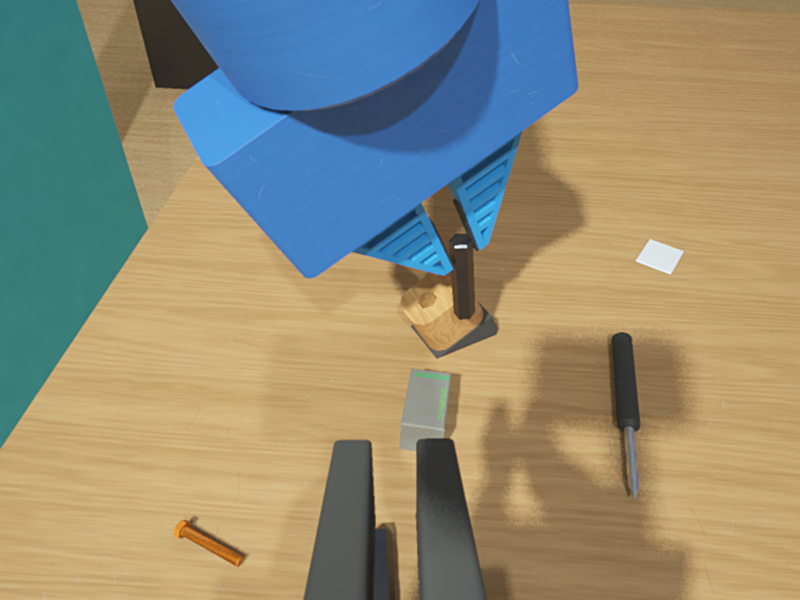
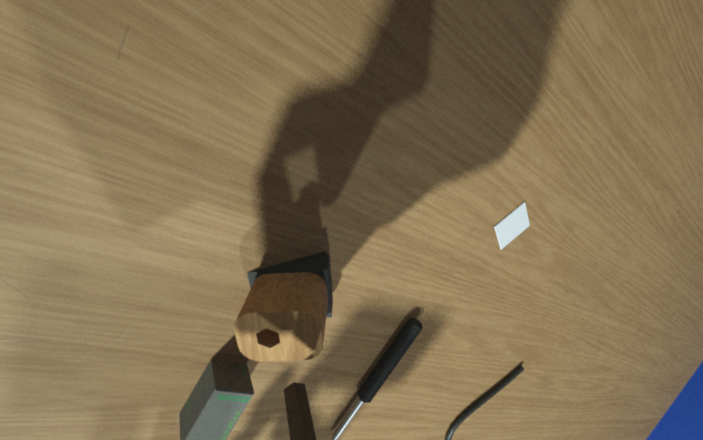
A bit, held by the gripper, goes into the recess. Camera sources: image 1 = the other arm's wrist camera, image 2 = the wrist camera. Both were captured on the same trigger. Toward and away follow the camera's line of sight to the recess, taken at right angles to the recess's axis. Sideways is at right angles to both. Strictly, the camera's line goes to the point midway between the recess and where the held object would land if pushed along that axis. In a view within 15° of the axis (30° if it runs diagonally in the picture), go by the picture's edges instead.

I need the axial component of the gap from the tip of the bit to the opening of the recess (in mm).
4.6 mm

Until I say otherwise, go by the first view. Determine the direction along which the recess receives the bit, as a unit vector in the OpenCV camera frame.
[0.37, 0.53, 0.77]

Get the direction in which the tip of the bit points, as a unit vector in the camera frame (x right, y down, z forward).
[0.12, 0.68, 0.72]

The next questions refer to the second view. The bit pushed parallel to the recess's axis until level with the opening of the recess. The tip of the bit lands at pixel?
(296, 380)

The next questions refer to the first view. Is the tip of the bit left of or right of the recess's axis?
right

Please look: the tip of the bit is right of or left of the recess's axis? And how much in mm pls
right, 11.8 mm

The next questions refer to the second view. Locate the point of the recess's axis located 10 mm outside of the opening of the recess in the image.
(261, 358)

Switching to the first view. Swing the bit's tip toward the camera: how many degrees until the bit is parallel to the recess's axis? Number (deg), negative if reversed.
-2.5

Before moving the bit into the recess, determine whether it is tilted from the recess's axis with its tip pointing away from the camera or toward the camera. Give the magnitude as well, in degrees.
toward, 2.5 degrees

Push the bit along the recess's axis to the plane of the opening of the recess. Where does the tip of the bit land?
(467, 318)

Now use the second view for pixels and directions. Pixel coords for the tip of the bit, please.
(294, 389)

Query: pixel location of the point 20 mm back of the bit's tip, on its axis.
(302, 436)

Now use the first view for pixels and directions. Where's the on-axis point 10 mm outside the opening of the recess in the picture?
(420, 288)

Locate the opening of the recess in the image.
(427, 299)

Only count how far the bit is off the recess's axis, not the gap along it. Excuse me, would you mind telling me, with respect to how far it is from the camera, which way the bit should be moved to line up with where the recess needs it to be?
Farther from the camera

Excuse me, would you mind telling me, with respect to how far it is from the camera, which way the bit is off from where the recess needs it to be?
Too near the camera

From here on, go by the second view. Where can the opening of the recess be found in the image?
(268, 338)

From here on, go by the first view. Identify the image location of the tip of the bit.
(464, 313)

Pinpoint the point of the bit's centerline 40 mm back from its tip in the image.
(460, 247)

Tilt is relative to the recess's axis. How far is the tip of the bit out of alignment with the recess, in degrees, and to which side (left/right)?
16.9 degrees, left
